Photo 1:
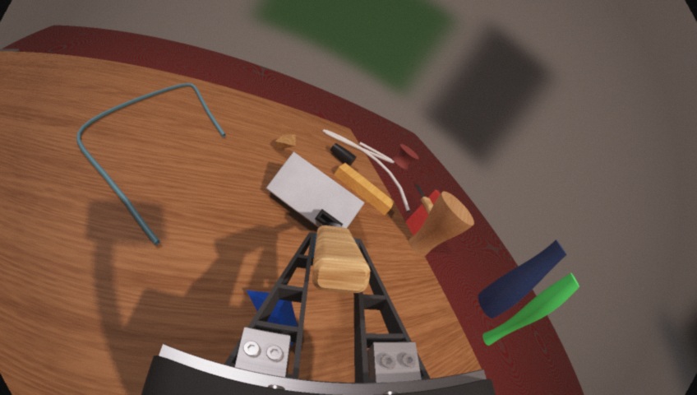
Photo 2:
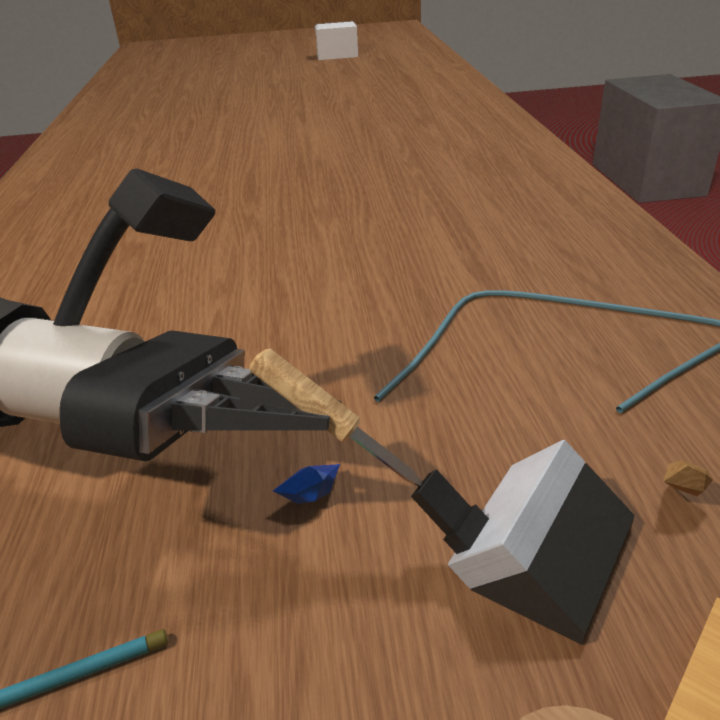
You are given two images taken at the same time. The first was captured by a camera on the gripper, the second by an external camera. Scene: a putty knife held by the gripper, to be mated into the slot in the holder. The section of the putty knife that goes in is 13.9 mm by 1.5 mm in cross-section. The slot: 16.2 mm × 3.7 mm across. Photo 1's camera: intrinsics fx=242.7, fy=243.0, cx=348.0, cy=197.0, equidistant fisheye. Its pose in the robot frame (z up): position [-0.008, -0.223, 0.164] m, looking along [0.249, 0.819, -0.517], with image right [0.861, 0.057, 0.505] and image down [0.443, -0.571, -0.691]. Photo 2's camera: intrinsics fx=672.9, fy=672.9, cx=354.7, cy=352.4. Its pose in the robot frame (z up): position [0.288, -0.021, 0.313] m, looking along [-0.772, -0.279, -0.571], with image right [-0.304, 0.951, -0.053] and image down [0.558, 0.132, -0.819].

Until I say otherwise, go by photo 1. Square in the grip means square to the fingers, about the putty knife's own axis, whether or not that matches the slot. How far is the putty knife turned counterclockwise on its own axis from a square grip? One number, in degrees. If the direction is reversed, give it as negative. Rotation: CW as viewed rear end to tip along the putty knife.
1.3
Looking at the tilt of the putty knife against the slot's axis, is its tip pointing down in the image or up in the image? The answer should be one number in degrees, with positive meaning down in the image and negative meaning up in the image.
-10.0
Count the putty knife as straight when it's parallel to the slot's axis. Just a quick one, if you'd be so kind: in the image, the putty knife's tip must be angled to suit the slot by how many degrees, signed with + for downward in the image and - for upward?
+10.0°
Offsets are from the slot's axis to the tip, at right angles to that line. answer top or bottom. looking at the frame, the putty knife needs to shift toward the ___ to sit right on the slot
top
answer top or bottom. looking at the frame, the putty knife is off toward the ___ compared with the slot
bottom
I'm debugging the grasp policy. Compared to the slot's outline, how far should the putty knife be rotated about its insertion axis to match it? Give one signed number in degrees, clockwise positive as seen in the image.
28.6°
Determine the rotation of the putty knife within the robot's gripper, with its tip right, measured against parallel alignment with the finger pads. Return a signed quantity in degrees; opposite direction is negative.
0.0
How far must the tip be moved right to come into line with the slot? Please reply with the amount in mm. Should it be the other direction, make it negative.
-1.0
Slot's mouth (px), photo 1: (329, 221)
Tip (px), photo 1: (330, 222)
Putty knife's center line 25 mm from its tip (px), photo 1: (331, 228)
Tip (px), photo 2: (421, 484)
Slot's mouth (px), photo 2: (423, 482)
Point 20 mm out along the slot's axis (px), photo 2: (398, 455)
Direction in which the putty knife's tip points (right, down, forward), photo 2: [0.79, 0.61, -0.04]
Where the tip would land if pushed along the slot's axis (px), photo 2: (421, 484)
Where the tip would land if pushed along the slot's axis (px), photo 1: (330, 222)
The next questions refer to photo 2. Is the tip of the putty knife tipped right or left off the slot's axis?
Right
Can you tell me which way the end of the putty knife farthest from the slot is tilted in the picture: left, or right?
Left
